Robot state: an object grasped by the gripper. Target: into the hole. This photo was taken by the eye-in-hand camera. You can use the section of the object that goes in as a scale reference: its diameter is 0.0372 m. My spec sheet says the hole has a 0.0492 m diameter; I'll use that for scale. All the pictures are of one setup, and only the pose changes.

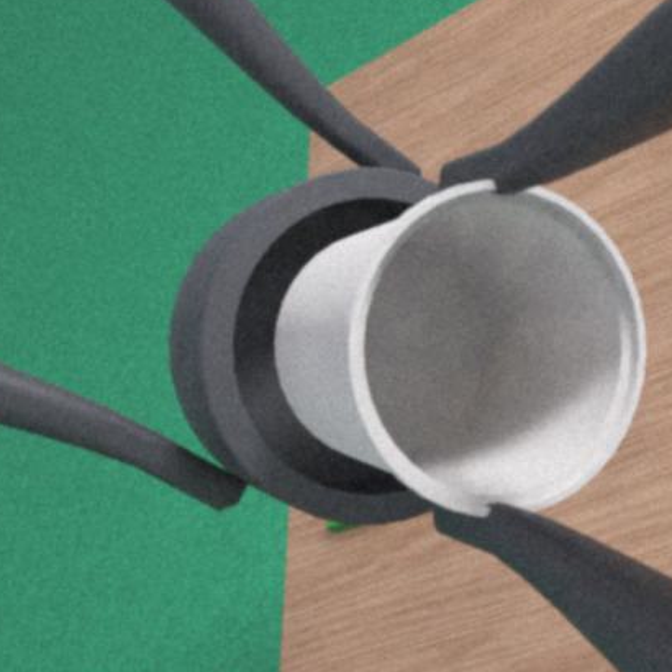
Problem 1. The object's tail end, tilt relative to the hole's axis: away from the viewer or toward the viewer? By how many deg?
0 degrees

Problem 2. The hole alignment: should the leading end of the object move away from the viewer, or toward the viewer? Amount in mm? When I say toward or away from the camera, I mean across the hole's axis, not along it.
0.0 mm

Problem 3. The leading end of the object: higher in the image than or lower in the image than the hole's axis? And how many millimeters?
0.0 mm

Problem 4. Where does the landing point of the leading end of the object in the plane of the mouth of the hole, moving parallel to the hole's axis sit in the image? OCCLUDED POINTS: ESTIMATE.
(380, 345)

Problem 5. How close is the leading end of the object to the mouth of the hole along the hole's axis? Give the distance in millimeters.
2.5 mm

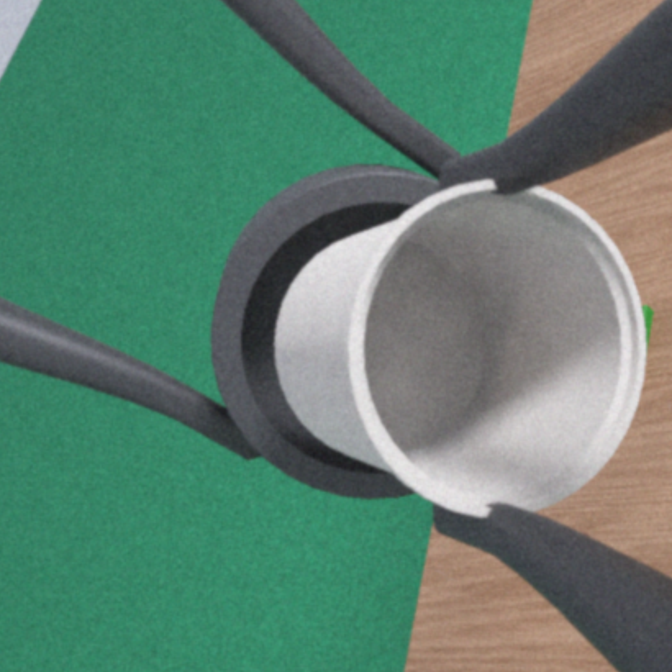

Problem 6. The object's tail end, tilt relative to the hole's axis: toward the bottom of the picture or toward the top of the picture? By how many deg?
Up, 11 degrees

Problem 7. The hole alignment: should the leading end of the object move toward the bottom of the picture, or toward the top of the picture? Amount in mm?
Down, 2.3 mm

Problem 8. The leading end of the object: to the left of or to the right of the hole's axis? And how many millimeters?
Left, 0.9 mm

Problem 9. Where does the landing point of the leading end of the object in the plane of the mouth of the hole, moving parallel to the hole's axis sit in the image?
(377, 328)

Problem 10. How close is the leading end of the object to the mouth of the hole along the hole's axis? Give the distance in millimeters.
Can't tell exactly when looking along the axis: roughly 1 to 21 mm. A side view would help.

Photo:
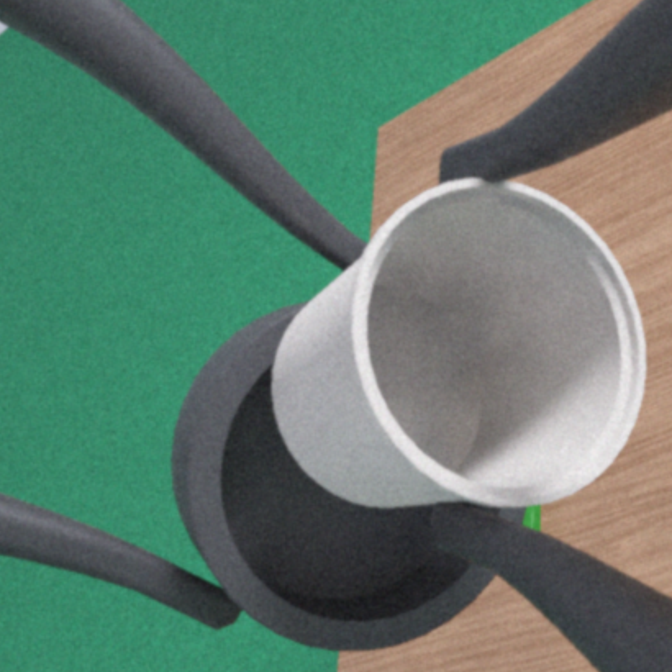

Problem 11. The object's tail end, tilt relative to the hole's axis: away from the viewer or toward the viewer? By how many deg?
Away, 3 degrees

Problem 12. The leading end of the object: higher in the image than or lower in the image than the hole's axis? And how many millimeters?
Higher, 13.2 mm

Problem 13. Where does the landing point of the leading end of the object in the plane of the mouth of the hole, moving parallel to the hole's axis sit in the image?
(375, 389)

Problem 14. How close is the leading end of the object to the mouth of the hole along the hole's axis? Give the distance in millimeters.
4.5 mm
